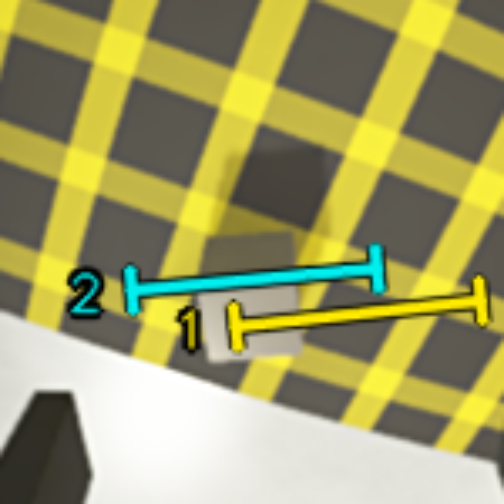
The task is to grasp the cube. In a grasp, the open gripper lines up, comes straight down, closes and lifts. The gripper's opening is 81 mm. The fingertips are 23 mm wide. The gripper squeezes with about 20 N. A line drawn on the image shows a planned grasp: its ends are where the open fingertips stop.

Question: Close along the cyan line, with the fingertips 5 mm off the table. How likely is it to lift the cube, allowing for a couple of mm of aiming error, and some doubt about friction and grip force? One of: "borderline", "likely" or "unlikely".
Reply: likely
